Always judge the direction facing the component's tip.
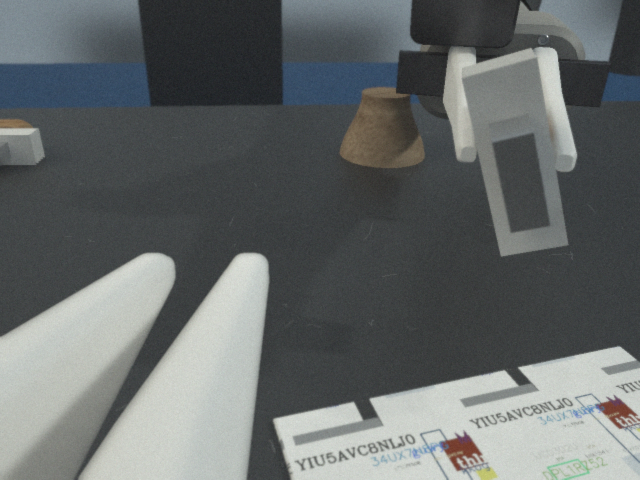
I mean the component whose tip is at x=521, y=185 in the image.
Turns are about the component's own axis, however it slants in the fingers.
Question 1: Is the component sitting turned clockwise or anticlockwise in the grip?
anticlockwise

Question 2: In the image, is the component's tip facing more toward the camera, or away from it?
toward
